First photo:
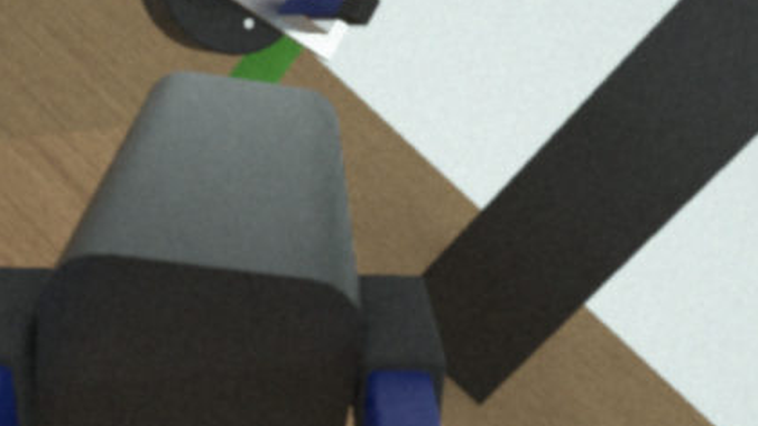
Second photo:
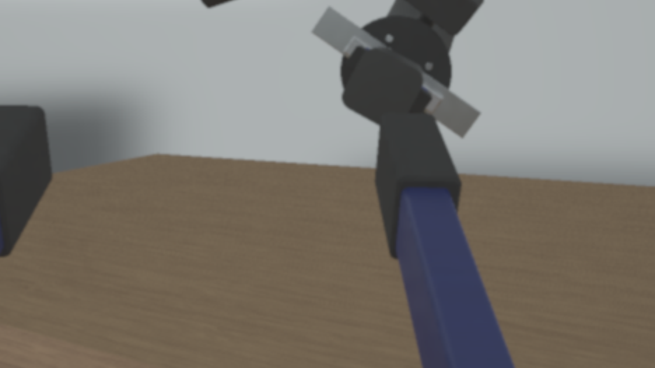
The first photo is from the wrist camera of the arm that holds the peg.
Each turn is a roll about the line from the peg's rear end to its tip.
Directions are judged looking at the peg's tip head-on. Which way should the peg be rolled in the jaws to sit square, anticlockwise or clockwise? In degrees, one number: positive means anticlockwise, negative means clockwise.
-7
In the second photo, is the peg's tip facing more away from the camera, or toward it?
toward
